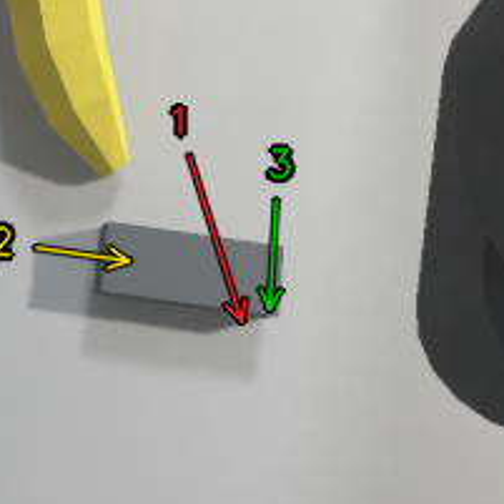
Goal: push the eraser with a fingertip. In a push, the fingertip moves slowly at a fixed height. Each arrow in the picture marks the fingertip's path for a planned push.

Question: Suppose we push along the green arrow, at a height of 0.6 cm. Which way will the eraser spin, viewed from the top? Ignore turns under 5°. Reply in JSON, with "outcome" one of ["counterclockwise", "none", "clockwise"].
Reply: {"outcome": "clockwise"}
